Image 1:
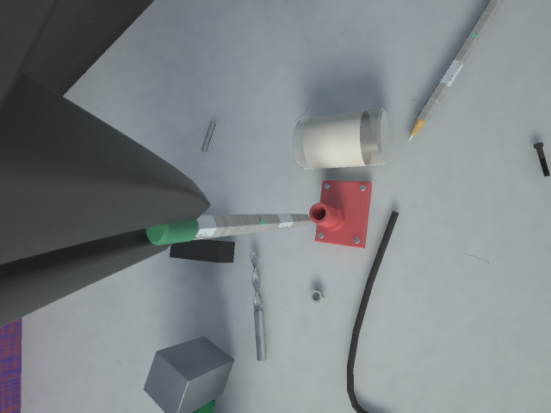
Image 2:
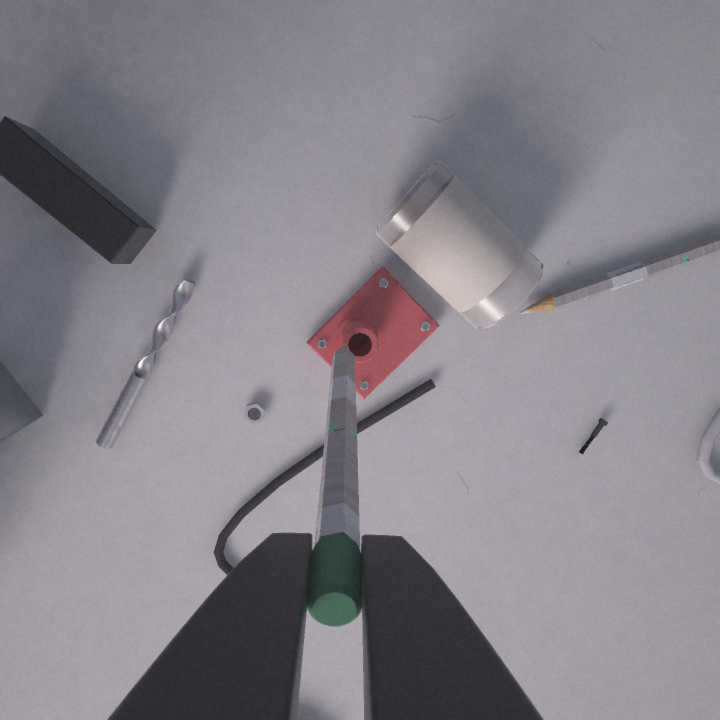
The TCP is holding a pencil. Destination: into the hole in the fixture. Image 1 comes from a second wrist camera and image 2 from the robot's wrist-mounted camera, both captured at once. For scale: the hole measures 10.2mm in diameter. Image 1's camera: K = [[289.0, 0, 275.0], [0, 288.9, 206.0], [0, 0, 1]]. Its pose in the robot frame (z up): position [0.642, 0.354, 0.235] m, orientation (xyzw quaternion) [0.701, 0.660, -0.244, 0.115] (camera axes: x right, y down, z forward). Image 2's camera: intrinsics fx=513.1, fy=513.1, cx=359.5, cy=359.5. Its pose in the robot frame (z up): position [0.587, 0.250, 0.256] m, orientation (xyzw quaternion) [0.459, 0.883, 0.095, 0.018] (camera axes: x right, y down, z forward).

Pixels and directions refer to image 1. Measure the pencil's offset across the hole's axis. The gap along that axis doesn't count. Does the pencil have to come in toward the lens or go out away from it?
in
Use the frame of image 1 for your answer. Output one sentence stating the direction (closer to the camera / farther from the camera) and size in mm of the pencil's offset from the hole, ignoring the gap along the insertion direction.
The pencil is 3.5 mm farther from the camera.
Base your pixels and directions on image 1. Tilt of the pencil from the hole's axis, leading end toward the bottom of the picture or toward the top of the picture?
up
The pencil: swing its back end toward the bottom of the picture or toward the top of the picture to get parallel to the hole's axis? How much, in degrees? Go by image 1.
up, 6.5°
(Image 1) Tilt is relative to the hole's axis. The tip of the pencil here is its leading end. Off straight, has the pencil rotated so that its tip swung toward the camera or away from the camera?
Away from the camera
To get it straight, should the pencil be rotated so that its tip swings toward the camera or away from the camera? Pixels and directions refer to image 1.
Toward the camera
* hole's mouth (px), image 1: (318, 213)
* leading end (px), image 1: (311, 219)
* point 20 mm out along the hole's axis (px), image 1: (308, 209)
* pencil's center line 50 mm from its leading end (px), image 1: (284, 221)
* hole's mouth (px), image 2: (360, 344)
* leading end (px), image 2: (344, 345)
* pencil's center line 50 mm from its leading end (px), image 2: (342, 391)
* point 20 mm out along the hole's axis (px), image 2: (362, 352)
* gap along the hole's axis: 0.2 mm
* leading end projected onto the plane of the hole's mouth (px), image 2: (344, 345)
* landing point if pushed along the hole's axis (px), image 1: (312, 219)
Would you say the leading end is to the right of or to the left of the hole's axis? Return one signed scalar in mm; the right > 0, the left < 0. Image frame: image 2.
-6.8
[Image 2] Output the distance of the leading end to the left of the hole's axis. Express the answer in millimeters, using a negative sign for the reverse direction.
6.8
